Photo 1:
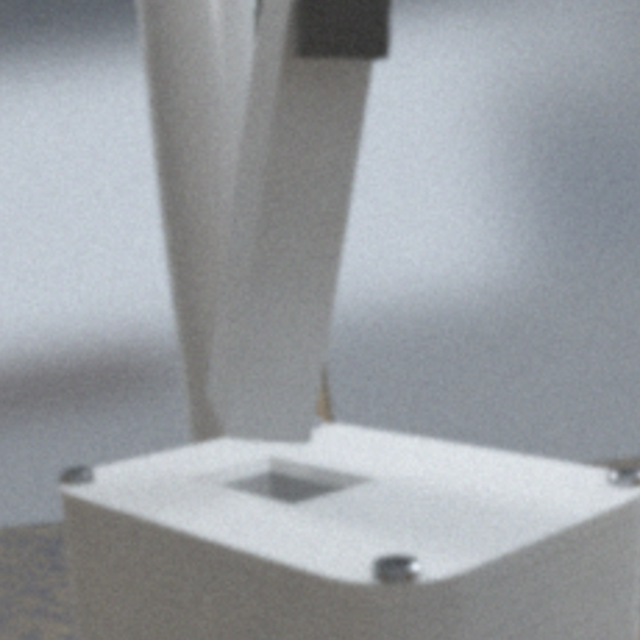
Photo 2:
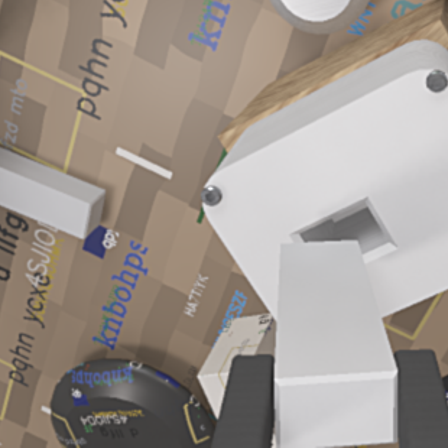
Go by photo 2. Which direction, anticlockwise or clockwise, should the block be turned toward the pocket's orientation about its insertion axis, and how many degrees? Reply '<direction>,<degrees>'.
anticlockwise,29

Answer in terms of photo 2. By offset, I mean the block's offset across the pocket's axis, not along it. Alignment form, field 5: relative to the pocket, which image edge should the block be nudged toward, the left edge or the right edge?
Right edge

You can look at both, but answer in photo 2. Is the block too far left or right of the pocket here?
left

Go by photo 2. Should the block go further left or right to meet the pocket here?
right

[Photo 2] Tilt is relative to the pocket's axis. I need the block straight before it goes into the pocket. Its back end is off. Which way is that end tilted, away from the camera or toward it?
Toward the camera.

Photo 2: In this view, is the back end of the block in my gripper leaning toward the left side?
No

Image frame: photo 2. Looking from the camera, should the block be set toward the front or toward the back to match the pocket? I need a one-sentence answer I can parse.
It should be set toward the front.

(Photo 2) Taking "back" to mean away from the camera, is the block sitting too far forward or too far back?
too far back
